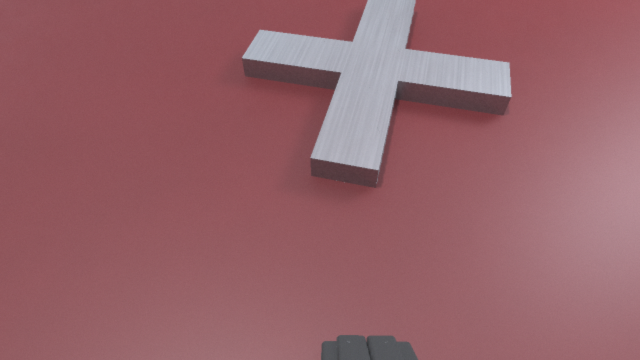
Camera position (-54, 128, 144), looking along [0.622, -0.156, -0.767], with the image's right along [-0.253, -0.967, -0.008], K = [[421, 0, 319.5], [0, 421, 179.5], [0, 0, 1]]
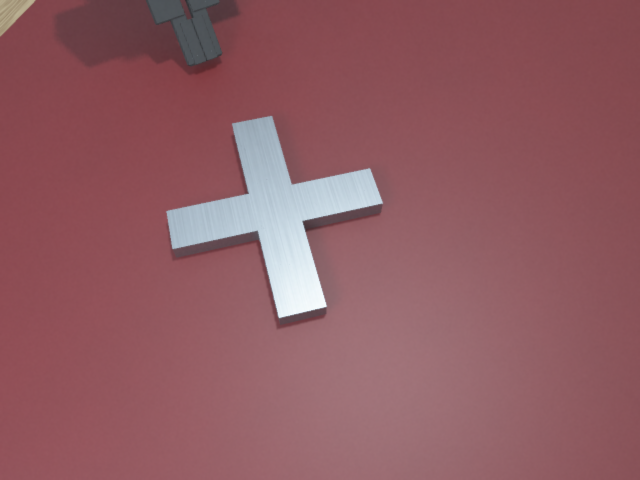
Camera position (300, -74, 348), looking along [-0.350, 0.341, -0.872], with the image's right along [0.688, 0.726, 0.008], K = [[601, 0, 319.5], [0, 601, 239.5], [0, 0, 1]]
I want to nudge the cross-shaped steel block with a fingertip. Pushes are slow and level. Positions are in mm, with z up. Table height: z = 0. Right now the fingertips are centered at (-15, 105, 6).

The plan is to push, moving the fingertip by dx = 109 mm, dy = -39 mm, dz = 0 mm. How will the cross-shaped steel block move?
It slides along with almost no turn.

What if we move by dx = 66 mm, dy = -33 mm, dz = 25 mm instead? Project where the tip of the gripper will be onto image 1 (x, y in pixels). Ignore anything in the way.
(397, 138)
